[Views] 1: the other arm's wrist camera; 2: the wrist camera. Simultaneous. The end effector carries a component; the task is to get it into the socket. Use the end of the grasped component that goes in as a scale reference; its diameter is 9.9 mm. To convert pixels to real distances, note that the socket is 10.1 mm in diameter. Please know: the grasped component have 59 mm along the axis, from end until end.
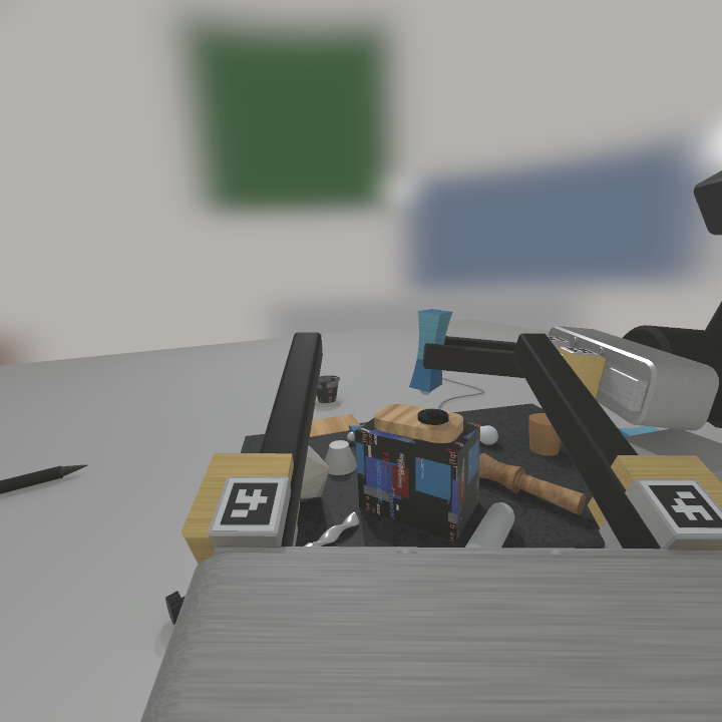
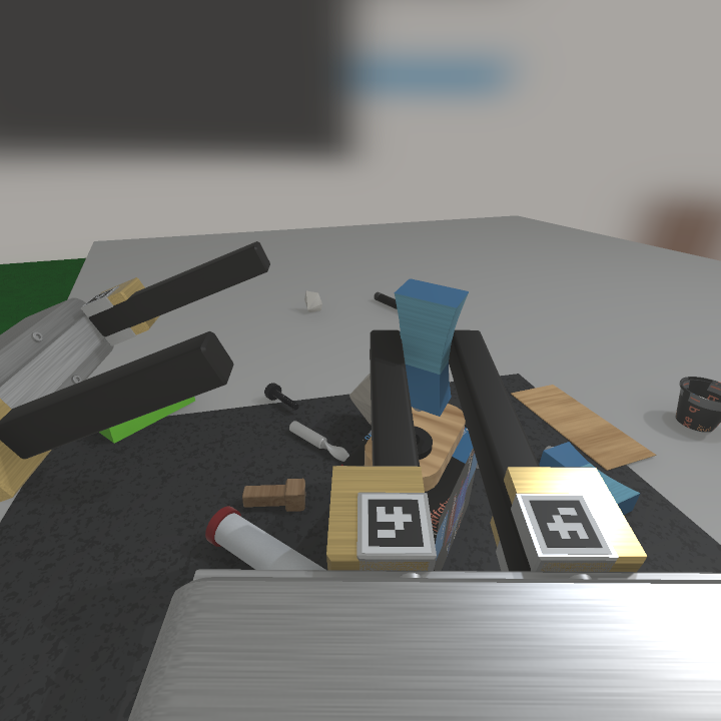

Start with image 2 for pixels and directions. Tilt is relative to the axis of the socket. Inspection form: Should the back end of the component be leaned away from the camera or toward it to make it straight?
The back end should be leaned 7° away from the camera.
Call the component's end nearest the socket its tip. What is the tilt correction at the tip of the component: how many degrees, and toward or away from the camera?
7° toward the camera
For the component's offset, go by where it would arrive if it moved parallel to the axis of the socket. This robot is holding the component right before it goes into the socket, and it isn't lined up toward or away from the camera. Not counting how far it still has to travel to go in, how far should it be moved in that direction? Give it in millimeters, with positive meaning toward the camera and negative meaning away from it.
+6 mm
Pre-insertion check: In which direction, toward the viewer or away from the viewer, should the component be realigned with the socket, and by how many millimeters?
Toward the viewer, 6 mm
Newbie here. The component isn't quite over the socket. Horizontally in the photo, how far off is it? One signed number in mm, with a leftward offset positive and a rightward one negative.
-3 mm
